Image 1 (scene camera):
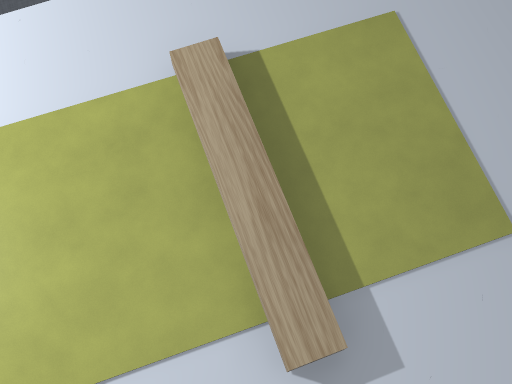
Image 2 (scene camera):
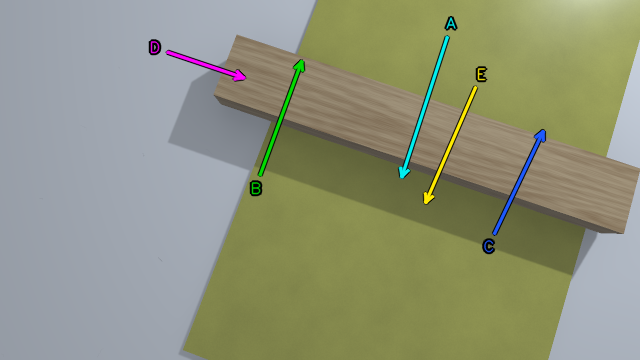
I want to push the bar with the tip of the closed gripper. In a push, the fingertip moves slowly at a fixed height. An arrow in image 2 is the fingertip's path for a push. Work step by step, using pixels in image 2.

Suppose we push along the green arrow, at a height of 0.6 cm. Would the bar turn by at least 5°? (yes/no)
Center of mass: (420, 134)
Path: (260, 174) to (301, 61)
Looking along the push, its line passes 9.4 cm left of the center of mass.
Pushing on the left turns it clockwise.
Answer: yes
